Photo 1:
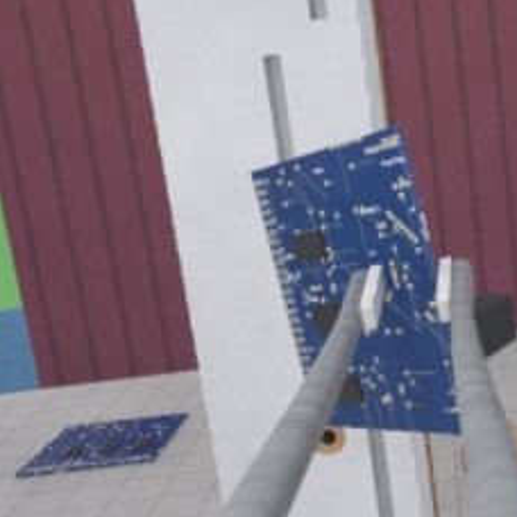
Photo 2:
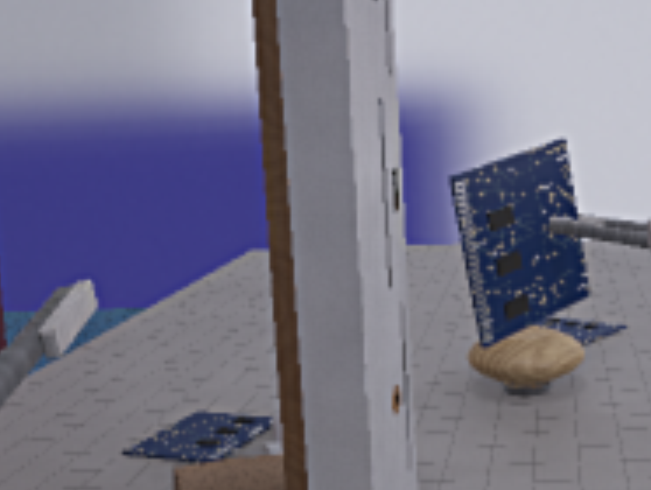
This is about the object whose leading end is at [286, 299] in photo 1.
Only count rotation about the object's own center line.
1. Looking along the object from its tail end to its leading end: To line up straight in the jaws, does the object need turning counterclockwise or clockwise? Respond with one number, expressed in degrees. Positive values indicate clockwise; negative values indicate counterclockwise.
10
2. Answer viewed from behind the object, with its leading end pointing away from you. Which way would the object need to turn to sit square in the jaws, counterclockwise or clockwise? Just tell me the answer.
Clockwise
